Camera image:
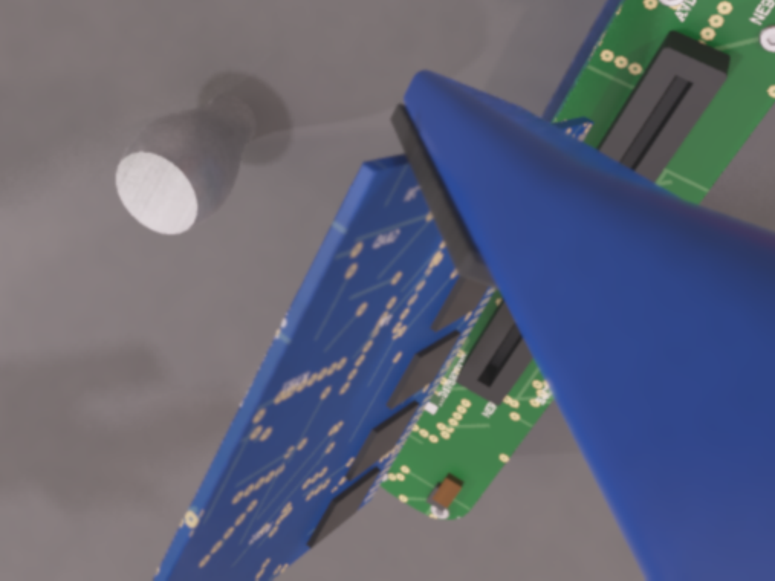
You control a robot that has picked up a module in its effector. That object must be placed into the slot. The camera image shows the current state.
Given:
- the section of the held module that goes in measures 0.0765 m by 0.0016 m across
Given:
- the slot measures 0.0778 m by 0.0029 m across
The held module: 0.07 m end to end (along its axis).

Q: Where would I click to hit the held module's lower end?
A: (469, 323)

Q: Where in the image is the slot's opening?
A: (570, 252)

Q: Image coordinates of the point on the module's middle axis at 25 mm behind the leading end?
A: (400, 364)

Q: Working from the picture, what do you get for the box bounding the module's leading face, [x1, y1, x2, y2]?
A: [368, 125, 588, 492]

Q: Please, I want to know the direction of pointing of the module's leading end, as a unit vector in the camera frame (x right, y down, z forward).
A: [0.59, -0.06, 0.80]

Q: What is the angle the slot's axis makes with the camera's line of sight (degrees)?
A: 36.4

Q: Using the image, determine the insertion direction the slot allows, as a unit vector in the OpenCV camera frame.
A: [0.47, -0.46, 0.75]

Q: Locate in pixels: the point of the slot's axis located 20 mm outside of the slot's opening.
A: (545, 321)

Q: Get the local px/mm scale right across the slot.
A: 6.1

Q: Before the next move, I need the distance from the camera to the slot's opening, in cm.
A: 18.4 cm

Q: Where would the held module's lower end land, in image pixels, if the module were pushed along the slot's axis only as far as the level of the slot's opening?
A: (509, 235)

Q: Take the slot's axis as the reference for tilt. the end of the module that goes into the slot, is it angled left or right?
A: right

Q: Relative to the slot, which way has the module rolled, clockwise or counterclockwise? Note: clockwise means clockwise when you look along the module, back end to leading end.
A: counterclockwise

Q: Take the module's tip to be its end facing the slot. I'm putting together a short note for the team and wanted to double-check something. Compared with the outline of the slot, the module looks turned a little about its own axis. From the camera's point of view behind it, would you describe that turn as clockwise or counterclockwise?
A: Counterclockwise

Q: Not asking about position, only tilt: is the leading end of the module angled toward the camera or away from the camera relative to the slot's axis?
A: away
